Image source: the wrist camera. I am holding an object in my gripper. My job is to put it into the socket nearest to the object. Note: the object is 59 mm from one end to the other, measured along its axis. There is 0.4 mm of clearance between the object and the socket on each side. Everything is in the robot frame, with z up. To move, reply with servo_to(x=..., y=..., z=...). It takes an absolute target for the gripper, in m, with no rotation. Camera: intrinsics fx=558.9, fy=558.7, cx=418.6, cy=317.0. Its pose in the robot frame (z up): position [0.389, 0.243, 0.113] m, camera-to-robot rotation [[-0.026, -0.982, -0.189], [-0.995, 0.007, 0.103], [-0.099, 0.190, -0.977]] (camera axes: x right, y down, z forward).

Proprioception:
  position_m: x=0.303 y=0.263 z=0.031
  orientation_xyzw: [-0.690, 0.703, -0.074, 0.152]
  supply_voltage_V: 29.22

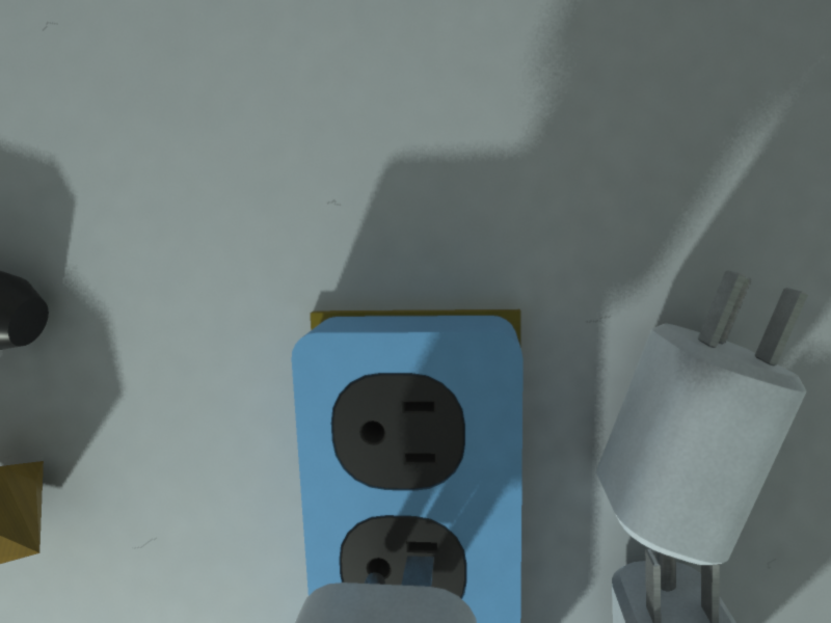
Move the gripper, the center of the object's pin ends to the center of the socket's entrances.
servo_to(x=0.303, y=0.263, z=0.027)
